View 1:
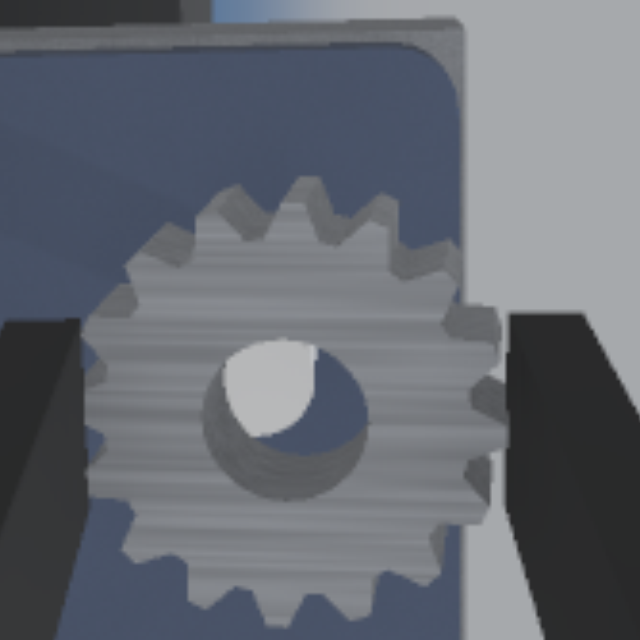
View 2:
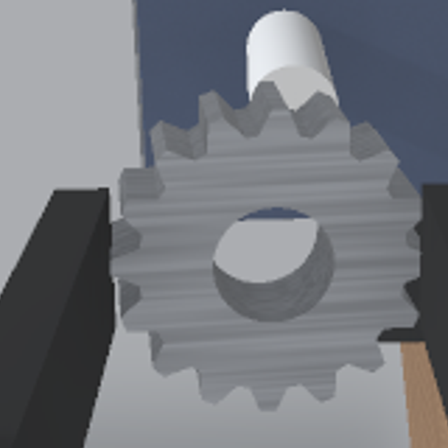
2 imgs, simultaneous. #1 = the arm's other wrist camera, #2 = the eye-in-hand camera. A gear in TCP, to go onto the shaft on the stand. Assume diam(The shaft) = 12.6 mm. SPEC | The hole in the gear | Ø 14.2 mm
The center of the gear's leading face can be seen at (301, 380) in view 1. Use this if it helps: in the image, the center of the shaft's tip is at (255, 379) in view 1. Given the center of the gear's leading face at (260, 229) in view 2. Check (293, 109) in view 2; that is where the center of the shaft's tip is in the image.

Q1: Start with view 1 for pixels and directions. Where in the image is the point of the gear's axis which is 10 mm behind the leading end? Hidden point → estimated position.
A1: (288, 412)
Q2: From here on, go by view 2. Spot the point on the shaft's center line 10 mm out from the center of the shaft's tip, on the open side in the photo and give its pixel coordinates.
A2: (296, 128)
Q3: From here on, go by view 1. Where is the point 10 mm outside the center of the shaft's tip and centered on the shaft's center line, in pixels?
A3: (252, 405)
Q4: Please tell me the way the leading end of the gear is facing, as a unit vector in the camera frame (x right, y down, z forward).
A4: [0.13, -0.26, 0.96]
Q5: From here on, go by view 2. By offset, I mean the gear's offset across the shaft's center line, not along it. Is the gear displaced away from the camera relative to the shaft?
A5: Yes
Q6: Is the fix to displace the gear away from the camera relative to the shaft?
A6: No
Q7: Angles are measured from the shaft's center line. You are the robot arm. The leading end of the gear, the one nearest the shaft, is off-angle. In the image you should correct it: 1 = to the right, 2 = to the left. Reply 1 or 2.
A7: 1
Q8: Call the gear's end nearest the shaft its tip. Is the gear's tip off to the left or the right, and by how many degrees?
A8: The left, 6°
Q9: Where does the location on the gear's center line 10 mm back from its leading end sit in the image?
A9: (271, 257)
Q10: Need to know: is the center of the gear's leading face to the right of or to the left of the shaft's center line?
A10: Left
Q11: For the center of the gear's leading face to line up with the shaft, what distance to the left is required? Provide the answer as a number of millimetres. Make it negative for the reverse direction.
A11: -6
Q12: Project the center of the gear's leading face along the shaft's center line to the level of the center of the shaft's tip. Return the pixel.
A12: (257, 161)
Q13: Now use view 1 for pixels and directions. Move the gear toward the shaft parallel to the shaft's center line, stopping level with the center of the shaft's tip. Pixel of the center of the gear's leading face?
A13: (304, 308)
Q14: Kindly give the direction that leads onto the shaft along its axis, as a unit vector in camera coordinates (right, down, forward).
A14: [0.02, -0.26, 0.97]
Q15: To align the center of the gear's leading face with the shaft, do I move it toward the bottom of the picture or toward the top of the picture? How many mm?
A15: 8 mm down
